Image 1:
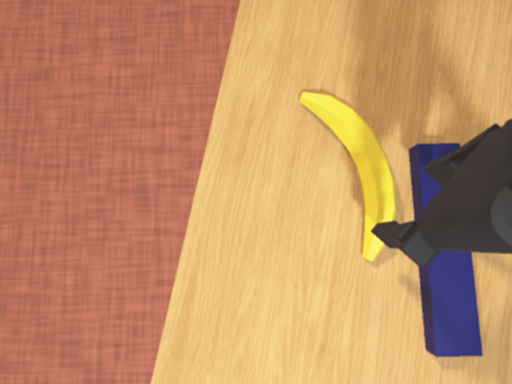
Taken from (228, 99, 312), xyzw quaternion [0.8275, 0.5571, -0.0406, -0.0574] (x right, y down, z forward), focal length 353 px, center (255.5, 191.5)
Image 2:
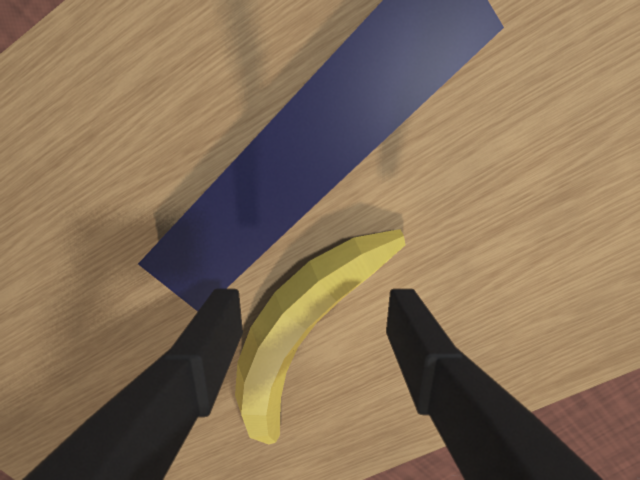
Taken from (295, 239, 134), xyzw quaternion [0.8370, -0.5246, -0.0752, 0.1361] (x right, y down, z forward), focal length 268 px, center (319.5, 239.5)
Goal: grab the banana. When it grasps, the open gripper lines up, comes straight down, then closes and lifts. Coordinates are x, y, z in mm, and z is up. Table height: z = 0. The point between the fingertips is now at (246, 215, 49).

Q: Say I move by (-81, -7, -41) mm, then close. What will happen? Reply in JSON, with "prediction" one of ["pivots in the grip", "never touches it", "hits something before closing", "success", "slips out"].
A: {"prediction": "success"}

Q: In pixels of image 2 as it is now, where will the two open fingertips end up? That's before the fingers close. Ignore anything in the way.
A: (221, 384) and (311, 383)
